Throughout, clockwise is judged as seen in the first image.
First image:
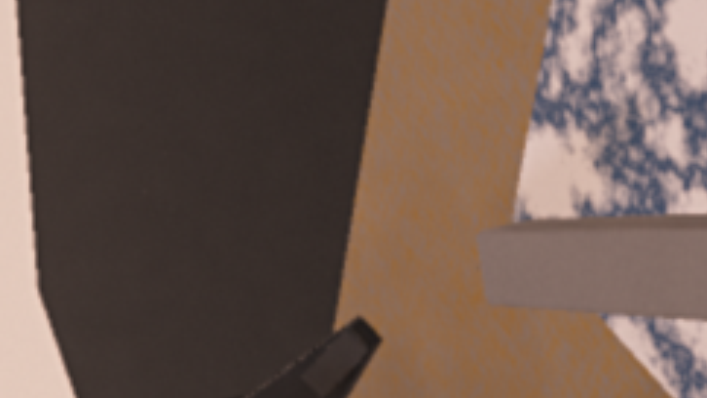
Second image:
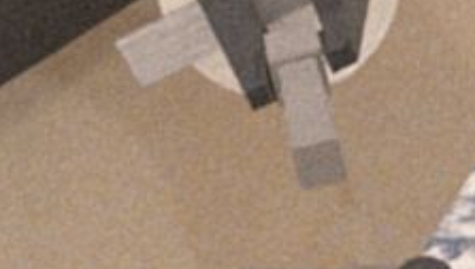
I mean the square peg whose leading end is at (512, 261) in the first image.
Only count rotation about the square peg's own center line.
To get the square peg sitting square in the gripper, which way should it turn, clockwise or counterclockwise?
Clockwise

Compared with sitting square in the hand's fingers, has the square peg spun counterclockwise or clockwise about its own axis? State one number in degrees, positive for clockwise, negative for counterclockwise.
-12
